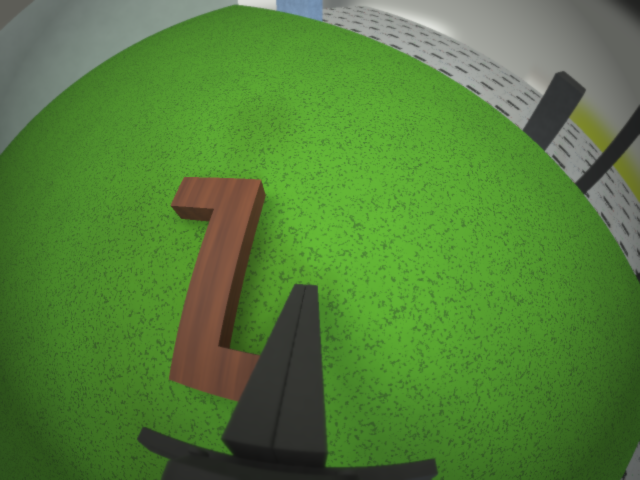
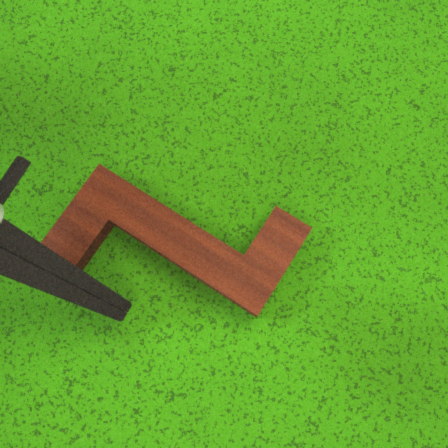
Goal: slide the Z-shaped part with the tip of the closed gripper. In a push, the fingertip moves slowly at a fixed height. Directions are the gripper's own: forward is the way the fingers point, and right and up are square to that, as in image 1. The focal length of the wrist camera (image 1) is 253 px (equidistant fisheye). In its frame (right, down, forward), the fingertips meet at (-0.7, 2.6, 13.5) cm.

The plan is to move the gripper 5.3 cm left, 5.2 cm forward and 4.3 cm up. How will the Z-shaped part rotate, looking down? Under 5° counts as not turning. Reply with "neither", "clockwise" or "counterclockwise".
counterclockwise

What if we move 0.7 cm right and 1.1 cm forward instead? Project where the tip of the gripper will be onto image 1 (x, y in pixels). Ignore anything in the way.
(320, 278)
